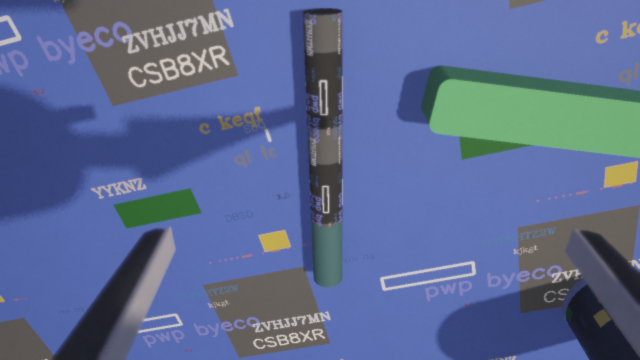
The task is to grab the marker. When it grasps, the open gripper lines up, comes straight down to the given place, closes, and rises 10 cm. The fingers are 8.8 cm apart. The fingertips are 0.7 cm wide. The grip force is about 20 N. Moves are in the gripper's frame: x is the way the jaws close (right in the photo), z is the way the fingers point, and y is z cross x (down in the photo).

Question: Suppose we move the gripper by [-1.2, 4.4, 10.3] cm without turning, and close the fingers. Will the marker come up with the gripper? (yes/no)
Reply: no
